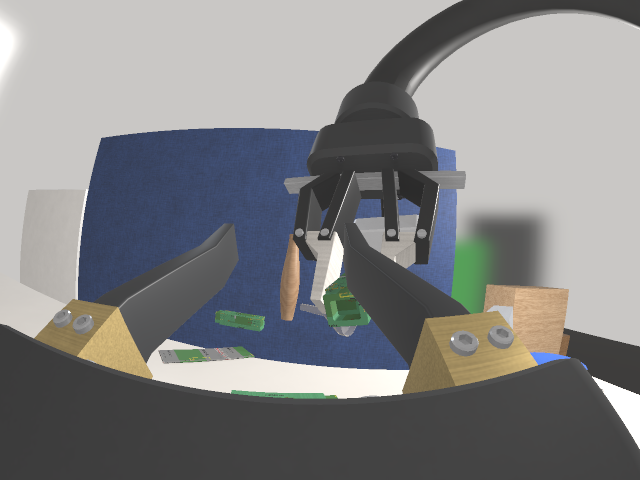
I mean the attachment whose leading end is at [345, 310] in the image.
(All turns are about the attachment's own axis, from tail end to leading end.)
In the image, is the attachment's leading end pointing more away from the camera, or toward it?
toward
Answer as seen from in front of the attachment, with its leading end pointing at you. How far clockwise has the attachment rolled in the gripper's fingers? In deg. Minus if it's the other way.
-10
